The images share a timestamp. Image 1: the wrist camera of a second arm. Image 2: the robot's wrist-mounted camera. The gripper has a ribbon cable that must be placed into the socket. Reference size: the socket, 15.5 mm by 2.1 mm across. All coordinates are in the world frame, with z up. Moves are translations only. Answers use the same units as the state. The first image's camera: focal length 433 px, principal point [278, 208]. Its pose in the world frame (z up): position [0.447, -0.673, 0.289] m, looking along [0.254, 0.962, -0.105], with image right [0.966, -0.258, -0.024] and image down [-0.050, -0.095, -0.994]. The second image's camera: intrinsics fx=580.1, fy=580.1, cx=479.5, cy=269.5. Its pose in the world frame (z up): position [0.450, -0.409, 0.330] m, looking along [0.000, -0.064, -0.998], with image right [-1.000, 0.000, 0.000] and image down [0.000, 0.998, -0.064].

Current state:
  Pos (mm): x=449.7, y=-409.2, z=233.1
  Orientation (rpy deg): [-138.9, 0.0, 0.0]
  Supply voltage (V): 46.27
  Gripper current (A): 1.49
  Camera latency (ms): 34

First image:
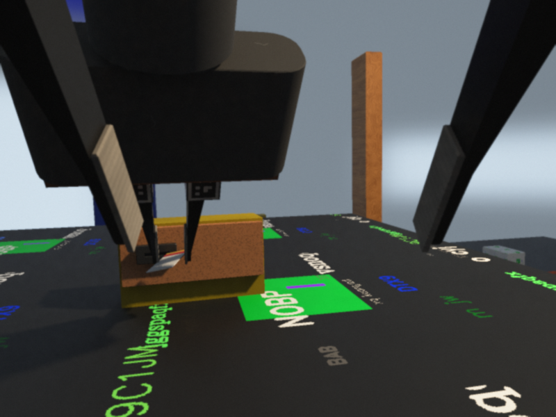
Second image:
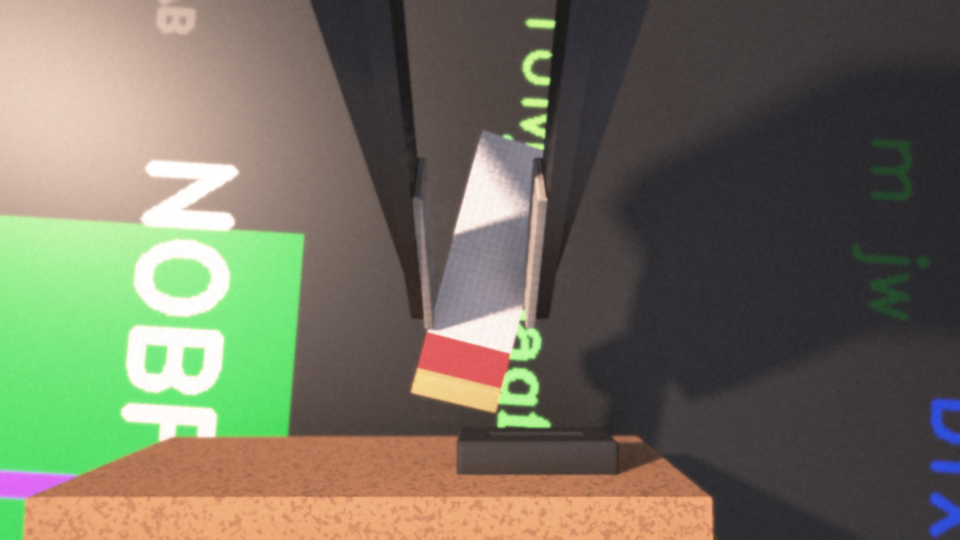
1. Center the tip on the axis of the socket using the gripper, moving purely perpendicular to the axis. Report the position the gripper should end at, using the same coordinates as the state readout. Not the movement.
x=436.4, y=-409.2, z=231.4

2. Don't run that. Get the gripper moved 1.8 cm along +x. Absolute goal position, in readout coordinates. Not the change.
x=467.7, y=-409.2, z=233.1
